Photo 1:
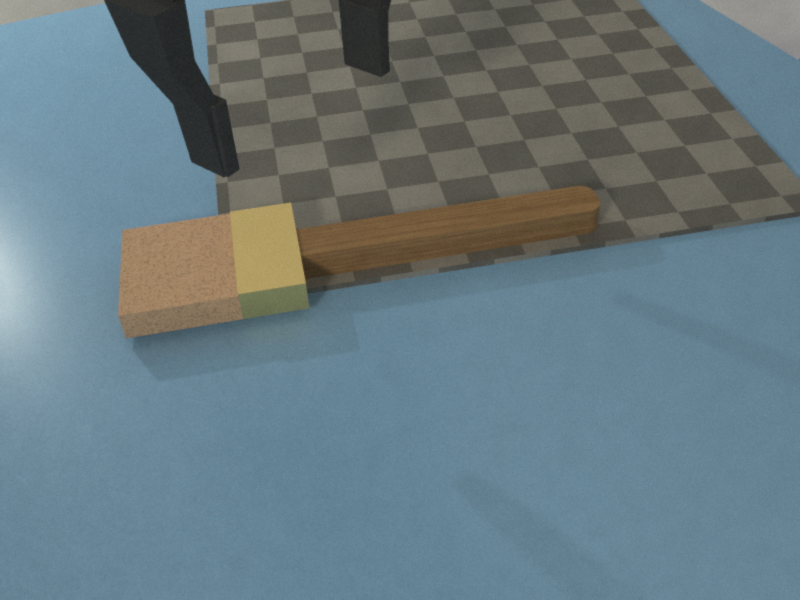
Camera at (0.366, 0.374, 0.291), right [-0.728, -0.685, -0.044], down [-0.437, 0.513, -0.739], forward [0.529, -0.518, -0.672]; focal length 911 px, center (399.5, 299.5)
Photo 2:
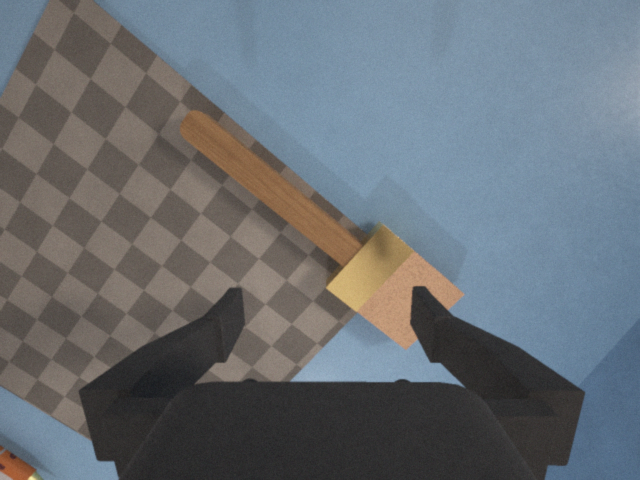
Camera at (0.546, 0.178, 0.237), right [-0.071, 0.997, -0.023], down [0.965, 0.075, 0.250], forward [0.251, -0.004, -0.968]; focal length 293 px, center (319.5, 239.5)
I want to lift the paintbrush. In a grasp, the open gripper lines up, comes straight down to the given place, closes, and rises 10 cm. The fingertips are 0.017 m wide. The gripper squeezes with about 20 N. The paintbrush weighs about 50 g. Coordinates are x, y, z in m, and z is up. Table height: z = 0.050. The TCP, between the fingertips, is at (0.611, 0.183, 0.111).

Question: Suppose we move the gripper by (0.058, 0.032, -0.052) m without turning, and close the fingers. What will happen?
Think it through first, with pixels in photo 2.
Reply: Open fingertips: (308, 351) and (423, 351)
Their height above the table: 0.009 m
Way in: clear.
The fingers overlap it by 0.003 m from their tips.
They only catch its edge, so the first finger pushes it aside.
Answer: A finger catches its edge, and pushes it aside.
